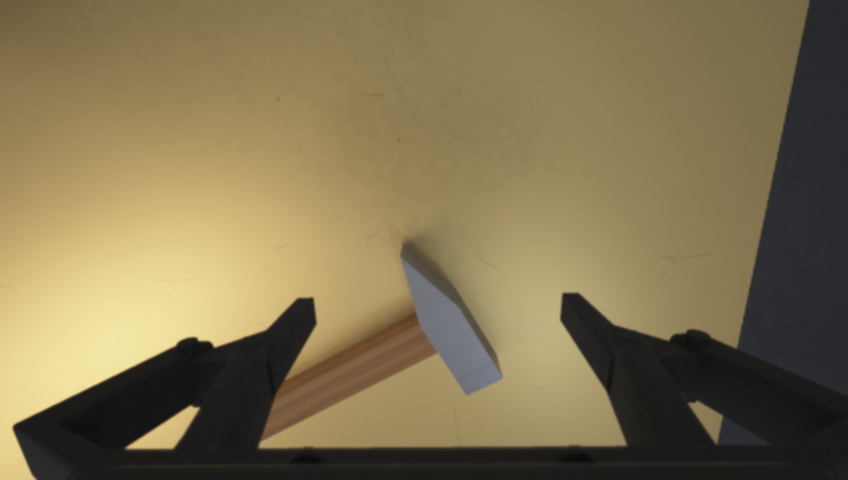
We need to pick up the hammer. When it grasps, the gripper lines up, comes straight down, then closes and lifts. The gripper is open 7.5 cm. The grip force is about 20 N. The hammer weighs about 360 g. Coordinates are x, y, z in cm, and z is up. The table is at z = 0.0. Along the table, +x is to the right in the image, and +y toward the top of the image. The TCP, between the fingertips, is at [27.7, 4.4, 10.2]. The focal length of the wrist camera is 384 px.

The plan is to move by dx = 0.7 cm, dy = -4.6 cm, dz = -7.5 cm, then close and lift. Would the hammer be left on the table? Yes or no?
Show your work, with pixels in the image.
Open fingertips: [376, 322] and [518, 319]
Their height above the table: 2.7 cm
Way in: clear.
Between the pads: nothing. They close 0.4 cm short of it.
Answer: Yes
